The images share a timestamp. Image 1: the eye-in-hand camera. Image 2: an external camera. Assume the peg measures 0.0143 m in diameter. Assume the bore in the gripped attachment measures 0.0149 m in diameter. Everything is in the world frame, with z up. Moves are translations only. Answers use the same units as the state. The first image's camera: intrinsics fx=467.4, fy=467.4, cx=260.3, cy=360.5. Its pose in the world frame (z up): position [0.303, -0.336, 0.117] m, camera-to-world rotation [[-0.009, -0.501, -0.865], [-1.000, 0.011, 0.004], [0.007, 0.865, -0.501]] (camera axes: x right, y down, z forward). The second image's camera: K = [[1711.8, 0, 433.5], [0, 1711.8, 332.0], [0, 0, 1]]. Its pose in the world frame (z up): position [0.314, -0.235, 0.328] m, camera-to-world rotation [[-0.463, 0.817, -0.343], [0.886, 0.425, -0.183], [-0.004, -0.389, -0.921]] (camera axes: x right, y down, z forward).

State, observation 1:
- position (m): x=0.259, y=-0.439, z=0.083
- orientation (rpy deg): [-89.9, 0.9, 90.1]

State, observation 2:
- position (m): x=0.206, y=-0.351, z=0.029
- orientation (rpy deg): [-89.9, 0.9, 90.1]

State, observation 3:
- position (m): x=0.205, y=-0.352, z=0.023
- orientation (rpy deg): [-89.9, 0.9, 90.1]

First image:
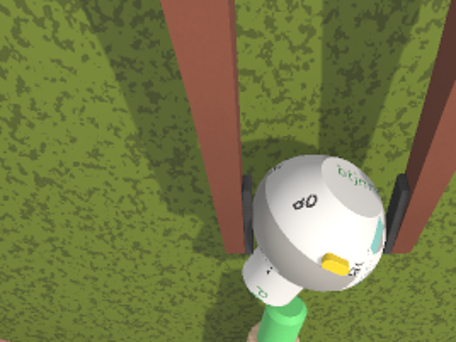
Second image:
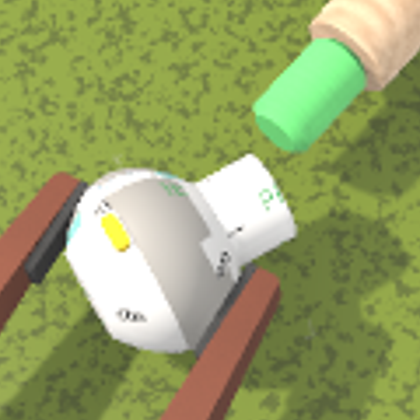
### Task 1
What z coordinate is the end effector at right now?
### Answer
0.023 m
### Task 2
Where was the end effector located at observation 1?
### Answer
x=0.259, y=-0.439, z=0.083
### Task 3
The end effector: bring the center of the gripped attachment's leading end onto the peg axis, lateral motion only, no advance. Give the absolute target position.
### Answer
x=0.203, y=-0.361, z=0.023
